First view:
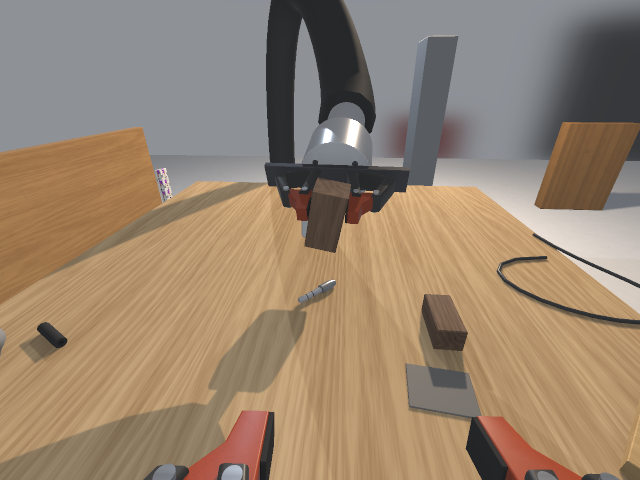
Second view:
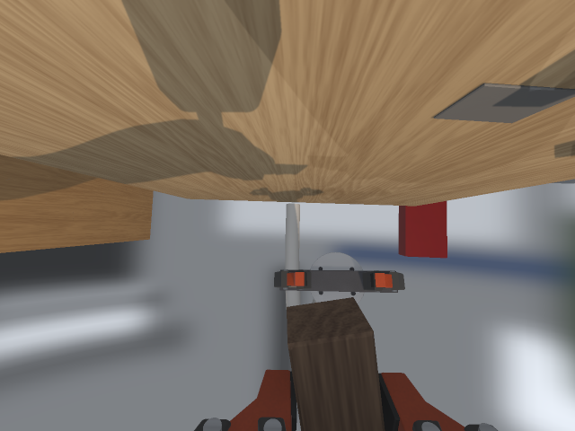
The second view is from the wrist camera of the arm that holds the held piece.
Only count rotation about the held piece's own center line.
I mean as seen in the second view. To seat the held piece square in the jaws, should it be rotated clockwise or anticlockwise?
clockwise
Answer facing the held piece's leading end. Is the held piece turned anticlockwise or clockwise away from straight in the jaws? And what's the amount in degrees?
clockwise, 11°
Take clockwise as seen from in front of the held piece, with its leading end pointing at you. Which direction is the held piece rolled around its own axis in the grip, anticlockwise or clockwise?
clockwise
